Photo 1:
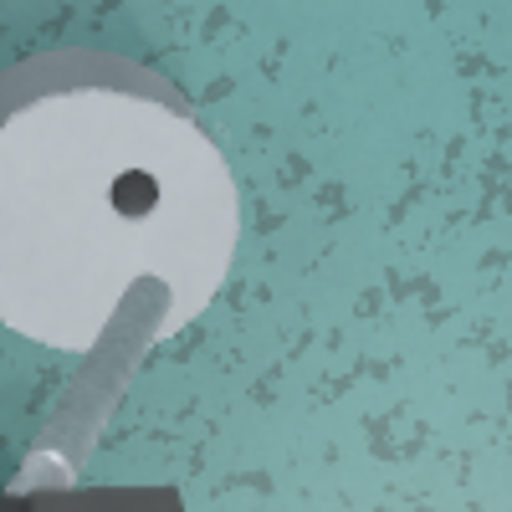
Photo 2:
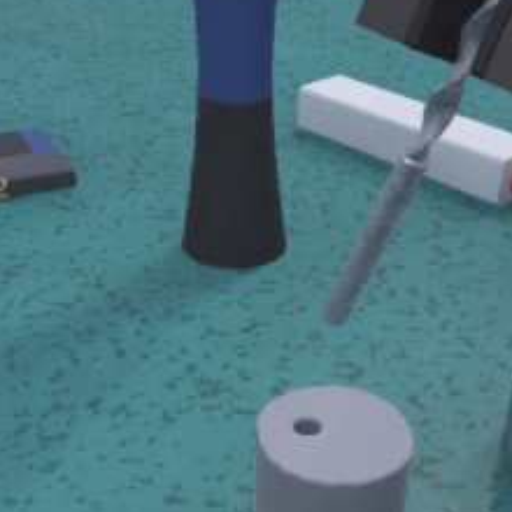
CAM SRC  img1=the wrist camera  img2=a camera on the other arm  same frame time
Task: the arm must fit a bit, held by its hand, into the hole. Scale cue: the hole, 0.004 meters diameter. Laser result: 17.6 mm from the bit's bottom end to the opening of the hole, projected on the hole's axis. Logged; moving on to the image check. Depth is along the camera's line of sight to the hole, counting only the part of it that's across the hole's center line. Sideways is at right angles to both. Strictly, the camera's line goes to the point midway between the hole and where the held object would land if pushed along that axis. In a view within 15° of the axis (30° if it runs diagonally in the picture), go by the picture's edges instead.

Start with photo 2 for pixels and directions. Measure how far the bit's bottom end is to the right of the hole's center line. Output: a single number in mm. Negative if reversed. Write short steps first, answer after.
Leading end at (333, 318), hole at (307, 425)
Gap along the axis ≈ 17.6 mm
Pushed straight in, it lands at (325, 423)
Its miss has a component of 17.5 px right
Scale that way ≈ 6.94 px/mm
Offset = 17.5 / 6.94 = 2.5 mm
=> 2.5

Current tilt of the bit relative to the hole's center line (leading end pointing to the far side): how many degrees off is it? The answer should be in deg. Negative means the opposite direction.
13
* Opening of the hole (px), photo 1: (134, 194)
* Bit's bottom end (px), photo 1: (150, 294)
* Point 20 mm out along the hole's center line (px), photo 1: (166, 271)
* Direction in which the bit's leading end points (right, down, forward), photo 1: [0.30, -0.51, 0.80]
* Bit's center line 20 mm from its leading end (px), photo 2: (391, 204)
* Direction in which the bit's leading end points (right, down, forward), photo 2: [-0.28, 0.60, 0.75]
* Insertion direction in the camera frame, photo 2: [-0.01, 0.80, 0.60]
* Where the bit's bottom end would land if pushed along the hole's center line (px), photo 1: (124, 225)
